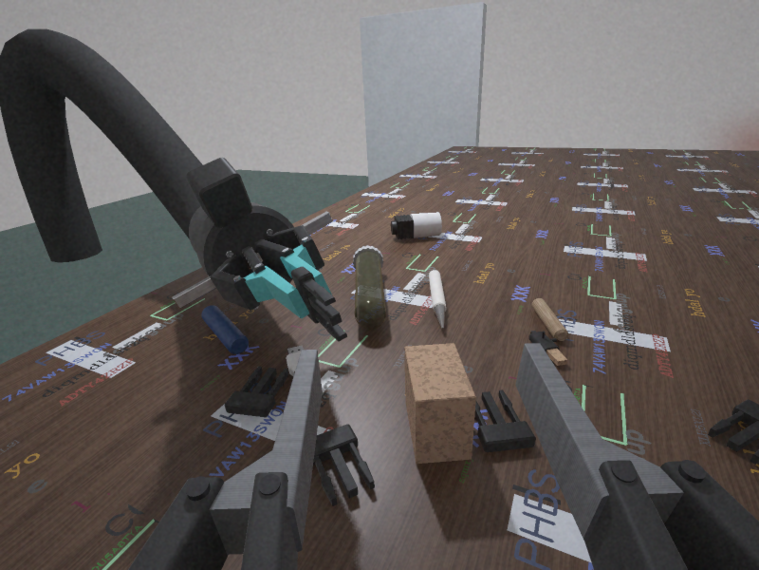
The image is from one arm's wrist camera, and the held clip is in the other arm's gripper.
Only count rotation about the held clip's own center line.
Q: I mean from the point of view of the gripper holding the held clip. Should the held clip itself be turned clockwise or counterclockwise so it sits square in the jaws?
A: clockwise
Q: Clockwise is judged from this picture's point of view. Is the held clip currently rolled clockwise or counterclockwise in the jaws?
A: clockwise
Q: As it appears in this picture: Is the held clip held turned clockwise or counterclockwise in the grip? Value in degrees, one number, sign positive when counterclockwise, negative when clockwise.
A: -6.4
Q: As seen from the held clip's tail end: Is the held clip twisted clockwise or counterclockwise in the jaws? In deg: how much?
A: 6.4 deg counterclockwise
